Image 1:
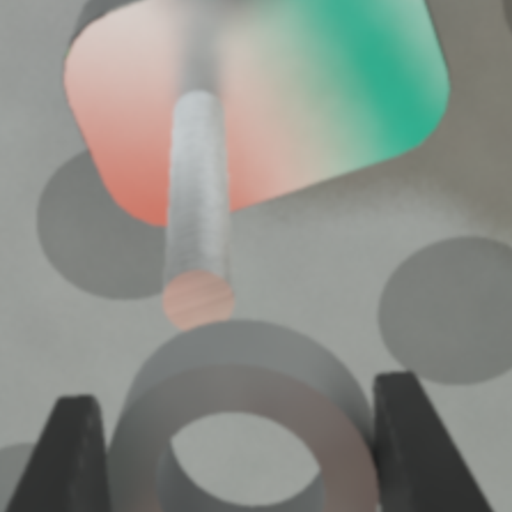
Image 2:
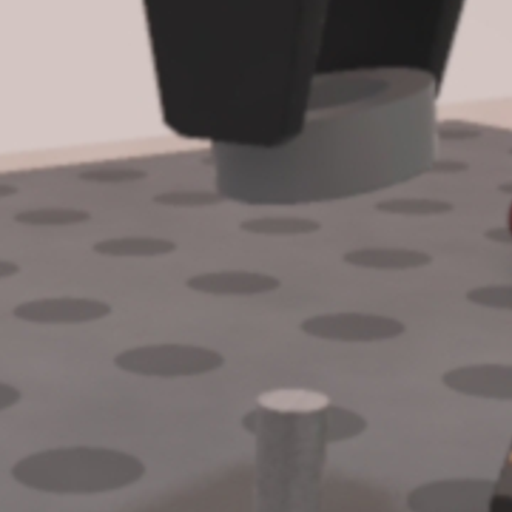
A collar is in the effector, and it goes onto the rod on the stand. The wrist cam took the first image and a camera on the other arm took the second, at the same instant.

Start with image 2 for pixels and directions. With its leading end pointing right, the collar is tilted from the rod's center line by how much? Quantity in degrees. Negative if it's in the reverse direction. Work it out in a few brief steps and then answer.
Leading end at (325, 174)
10 mm back along its center line: (316, 65)
If it were straight, that would be at (332, 63)
The difference has a component of 15.8 px left
At about 10.78 px/mm, that's 15.8 / 10.78 = 1.5 mm
Its back end leans asin(1.5 / 10) = 9° that way, so its leading end points right
Answer: 9
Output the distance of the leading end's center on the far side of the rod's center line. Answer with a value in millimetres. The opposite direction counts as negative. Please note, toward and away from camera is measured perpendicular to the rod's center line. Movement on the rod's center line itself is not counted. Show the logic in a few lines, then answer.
Image 2: leading end at (325, 174), rod at (293, 400)
Image 1: leading end at (247, 435), rod at (198, 301)
Let g be the gap along the axis, d the offset away from image 2's camera, and s the offset to the right in image 2
s ≈ 1.9 mm
In image 2 it looks 21.6 mm out along the axis: 0.95 g + 0.3 d = 21.6
In image 1 it looks 4.2 mm across the axis (right is positive): 0.8 d + 0.6 s = 4.2
Solving: g = 21.5 mm, d = 3.8 mm
Answer: 3.8
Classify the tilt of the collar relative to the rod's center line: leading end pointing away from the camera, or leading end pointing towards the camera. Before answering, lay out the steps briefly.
Leading end at (325, 174)
10 mm back along its center line: (316, 65)
If it were straight, that would be at (332, 63)
The difference has a component of 0.7 px towards the camera
At about 1.29 px/mm, that's 0.7 / 1.29 = 0.5 mm
Its back end leans asin(0.5 / 10) = 3° that way, so its leading end points away from the camera
Answer: Away
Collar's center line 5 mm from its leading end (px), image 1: (242, 471)
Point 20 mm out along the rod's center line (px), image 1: (197, 431)
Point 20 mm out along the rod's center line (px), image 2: (304, 197)
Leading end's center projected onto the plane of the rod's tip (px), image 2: (312, 389)
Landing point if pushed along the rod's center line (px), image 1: (239, 295)
